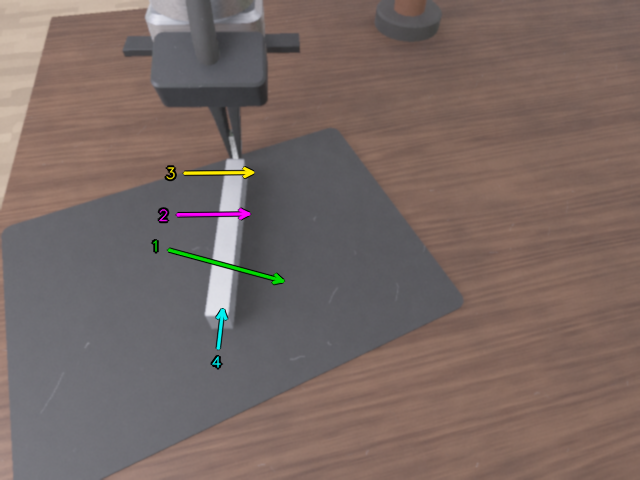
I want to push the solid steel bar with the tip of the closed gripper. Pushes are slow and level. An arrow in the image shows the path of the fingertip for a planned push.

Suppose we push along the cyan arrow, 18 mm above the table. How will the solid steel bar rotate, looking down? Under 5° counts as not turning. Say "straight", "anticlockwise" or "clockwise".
straight
